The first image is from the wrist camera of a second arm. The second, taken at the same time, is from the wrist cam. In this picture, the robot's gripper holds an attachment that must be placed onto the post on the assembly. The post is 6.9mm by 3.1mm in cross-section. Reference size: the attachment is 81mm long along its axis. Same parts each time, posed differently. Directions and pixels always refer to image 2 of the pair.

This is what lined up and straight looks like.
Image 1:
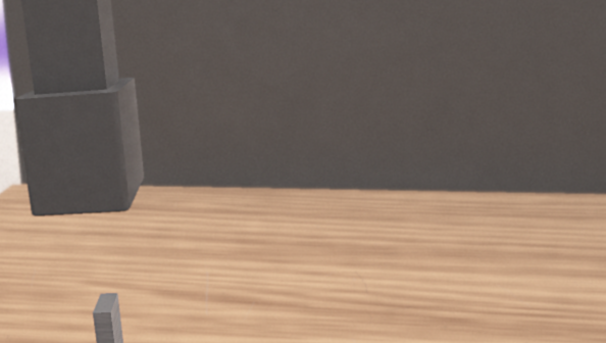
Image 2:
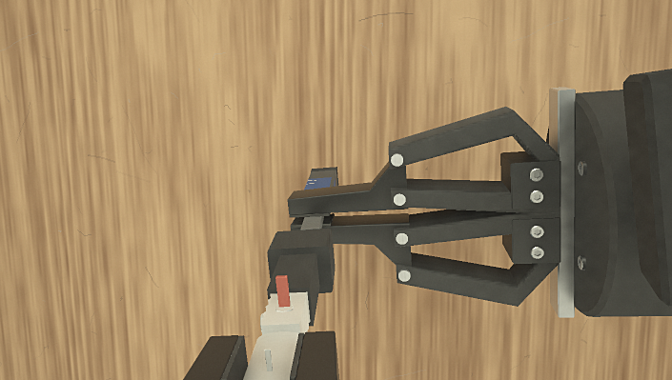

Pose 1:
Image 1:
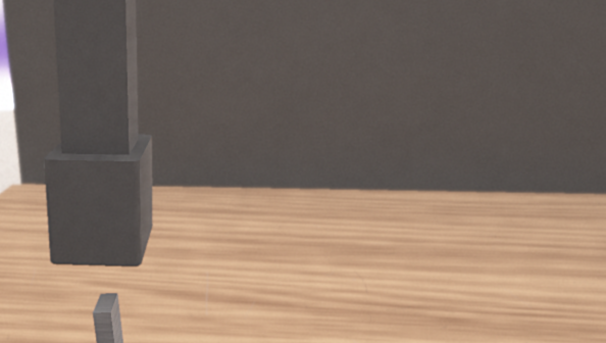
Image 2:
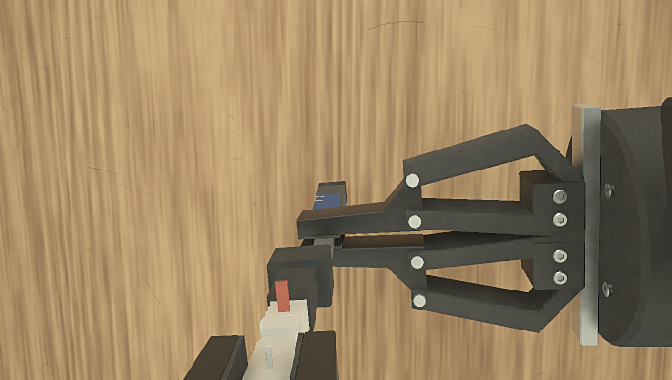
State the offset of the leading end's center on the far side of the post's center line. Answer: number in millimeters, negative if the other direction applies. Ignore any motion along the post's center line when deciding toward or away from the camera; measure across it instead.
2

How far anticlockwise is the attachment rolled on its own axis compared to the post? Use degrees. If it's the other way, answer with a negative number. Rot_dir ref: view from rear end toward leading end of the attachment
0
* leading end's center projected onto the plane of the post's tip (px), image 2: (306, 258)

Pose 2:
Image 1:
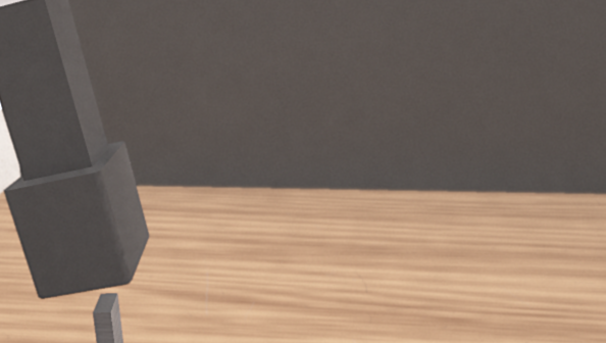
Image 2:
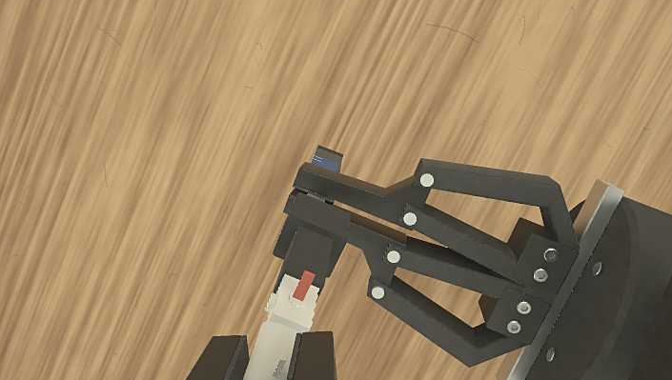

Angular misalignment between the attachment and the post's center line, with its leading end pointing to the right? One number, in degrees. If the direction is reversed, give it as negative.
0

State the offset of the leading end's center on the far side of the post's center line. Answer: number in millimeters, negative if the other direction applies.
0

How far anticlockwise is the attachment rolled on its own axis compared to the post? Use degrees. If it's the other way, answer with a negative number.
-2
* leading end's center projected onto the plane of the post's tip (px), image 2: (318, 214)

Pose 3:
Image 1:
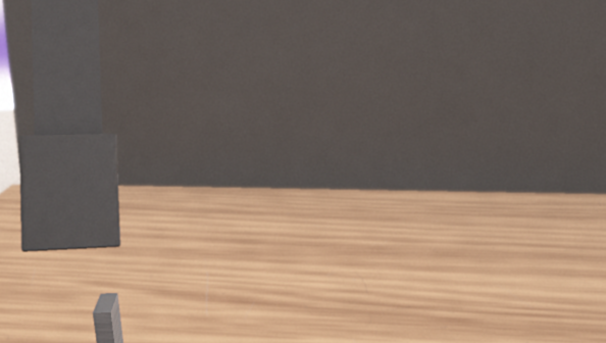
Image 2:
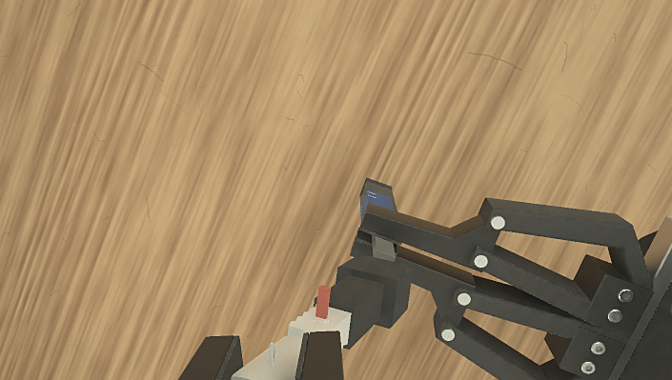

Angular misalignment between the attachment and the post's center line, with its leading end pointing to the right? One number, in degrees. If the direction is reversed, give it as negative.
19

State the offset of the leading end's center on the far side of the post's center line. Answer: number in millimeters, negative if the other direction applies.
4

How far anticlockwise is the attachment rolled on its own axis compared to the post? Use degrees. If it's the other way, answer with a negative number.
14
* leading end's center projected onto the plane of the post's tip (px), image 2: (380, 269)

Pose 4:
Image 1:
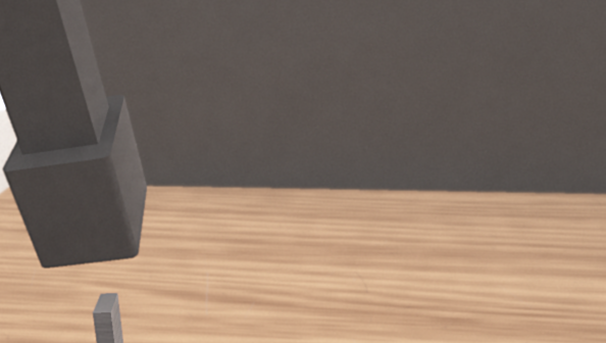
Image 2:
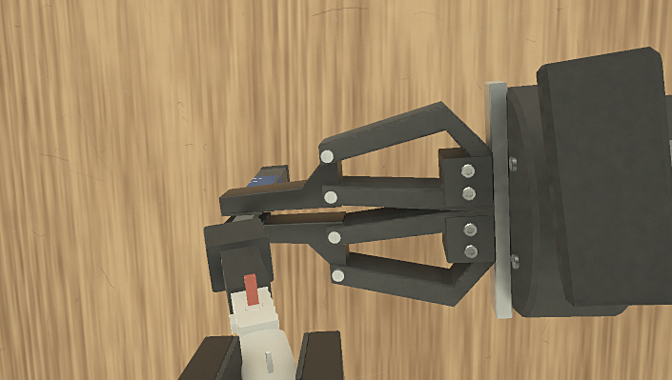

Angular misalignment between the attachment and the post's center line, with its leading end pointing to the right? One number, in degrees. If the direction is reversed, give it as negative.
-18

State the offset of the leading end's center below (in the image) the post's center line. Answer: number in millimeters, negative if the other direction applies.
-1

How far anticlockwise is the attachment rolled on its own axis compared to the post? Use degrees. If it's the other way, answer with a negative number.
0
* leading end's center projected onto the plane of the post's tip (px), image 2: (243, 228)

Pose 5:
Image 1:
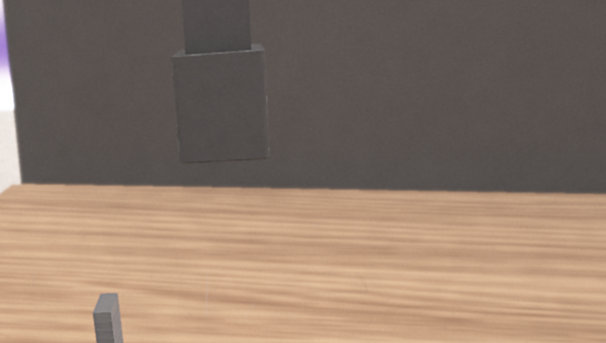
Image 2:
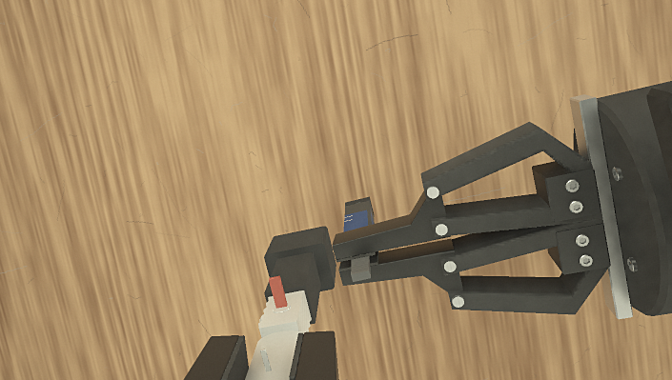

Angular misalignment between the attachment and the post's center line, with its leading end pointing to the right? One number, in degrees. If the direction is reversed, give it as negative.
0

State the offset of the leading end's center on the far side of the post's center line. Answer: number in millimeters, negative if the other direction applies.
-15

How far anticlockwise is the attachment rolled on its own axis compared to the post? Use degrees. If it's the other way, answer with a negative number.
-1
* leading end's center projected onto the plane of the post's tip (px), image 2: (310, 231)
